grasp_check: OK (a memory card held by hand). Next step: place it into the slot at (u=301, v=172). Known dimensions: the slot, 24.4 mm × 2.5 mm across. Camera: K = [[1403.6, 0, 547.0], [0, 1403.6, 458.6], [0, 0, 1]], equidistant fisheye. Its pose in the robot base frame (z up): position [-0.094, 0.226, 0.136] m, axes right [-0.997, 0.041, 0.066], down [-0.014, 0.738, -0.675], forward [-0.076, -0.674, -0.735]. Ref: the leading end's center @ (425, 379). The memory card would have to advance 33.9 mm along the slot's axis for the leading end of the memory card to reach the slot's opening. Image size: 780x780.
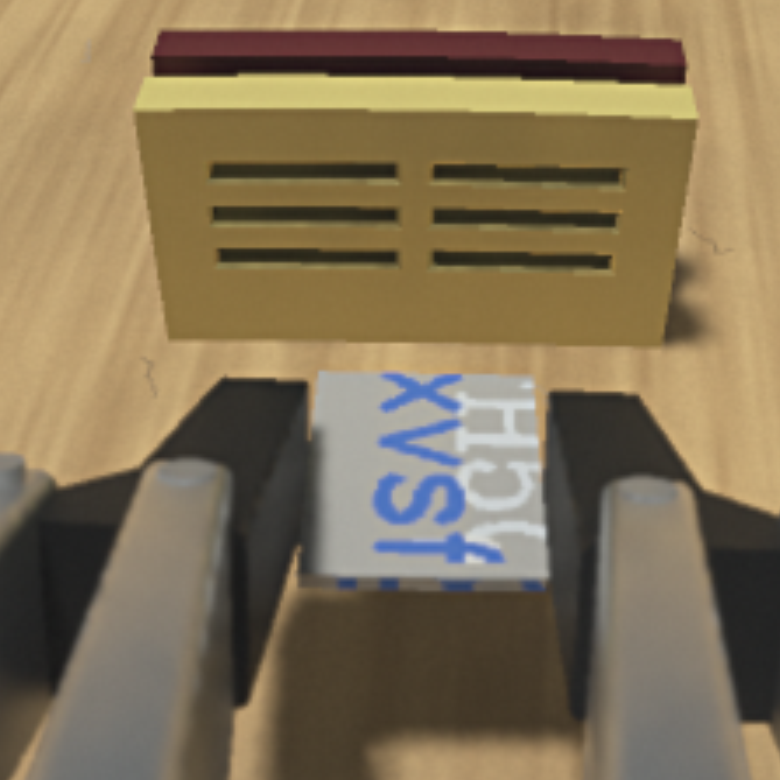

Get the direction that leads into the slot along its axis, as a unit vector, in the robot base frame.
[0.00, -1.00, 0.00]
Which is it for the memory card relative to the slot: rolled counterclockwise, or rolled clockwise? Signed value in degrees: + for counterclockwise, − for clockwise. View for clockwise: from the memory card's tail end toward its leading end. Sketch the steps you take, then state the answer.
Across its leading end, its midline runs from (318, 377) to (532, 382)
Matched to the slot, that would run from (318, 379) to (532, 381)
So it's rolled about 1° clockwise
Final answer: -1
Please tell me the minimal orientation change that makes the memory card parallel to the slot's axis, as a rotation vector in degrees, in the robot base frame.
[-7, 0, 0]
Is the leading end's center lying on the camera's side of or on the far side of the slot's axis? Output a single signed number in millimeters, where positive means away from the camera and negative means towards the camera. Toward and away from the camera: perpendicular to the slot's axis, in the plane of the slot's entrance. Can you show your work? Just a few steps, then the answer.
Leading end at (425, 379), slot at (301, 172)
Gap along the axis ≈ 33.9 mm
Pushed straight in, it lands at (431, 198)
Its miss has a component of 13.9 px away from the camera
Scale that way ≈ 6.2 px/mm
Offset = 13.9 / 6.2 = 2.2 mm
Final answer: 2.2
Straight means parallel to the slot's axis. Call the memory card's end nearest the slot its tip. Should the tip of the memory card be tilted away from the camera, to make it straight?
No
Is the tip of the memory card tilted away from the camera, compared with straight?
Yes
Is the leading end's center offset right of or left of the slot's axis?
Right
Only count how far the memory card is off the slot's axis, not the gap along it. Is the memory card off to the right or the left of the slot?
It's off to the right.
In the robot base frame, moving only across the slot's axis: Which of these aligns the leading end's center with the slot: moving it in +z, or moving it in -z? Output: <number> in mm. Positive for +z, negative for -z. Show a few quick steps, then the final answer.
Move right ≈ -17.1 mm, along [-1.00, 0.00, -0.09]
Move away from the camera ≈ -2.2 mm, along [0.09, 0.00, -1.00]
z: -17.1 × -0.09 + -2.2 × -1.0 = 3.7 mm
Final answer: 3.7
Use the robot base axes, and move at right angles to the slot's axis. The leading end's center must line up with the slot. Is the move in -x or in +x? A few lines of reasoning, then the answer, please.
Move right ≈ -17.1 mm, along [-1.00, 0.00, -0.09]
Move away from the camera ≈ -2.2 mm, along [0.09, 0.00, -1.00]
x: -17.1 × -1.0 + -2.2 × 0.09 = 16.9 mm
Final answer: +x
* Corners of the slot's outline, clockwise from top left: (207, 164), (395, 165), (396, 181), (208, 180)
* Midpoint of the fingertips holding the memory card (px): (426, 453)
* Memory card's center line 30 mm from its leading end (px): (422, 569)
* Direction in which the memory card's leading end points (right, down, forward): [-0.06, -0.65, 0.76]
